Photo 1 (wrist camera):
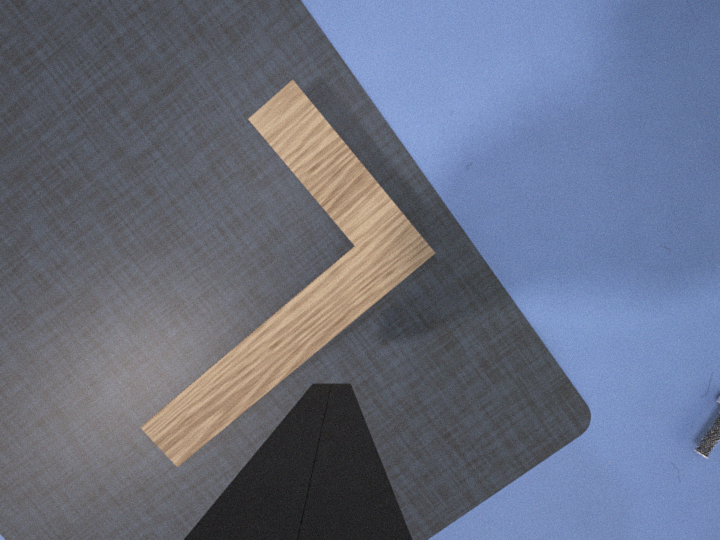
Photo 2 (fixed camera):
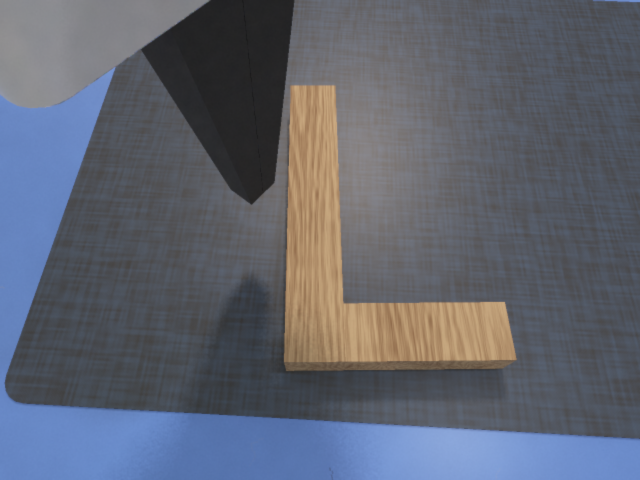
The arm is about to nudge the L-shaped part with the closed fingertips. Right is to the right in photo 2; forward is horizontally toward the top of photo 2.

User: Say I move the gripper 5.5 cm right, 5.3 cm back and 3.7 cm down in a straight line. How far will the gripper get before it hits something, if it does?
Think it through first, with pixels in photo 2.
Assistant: Path of the gripper's tip: (253, 188) to (386, 344)
Height above the table: 3.8 cm to 0.1 cm
After 5.2 cm, a finger hits the L-shaped part at (337, 301).
Answer: About 5.2 cm
